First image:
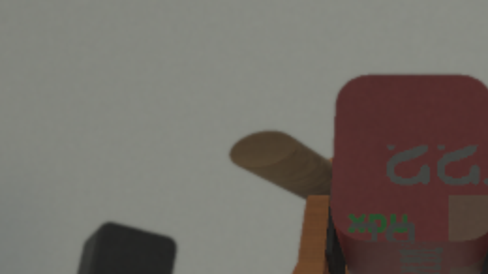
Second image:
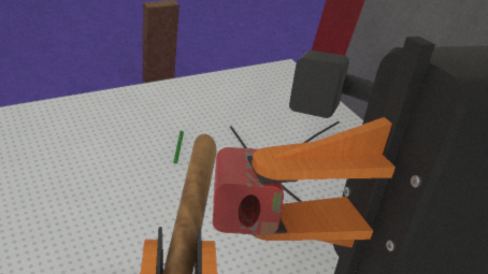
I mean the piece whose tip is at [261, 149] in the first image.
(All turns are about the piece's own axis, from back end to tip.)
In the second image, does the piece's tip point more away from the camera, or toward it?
Away
